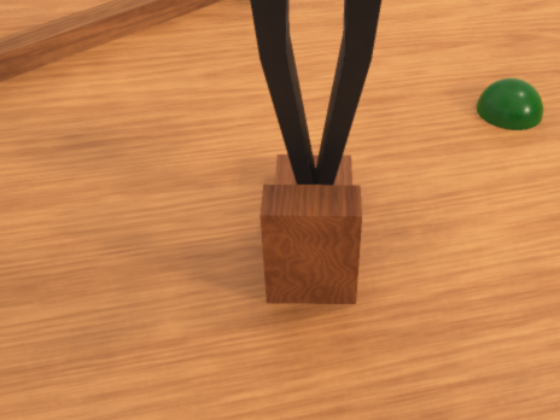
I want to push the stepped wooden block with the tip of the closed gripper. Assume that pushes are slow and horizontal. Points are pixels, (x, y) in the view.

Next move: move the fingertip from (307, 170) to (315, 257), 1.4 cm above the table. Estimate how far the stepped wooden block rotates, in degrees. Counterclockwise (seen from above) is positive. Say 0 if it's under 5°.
0
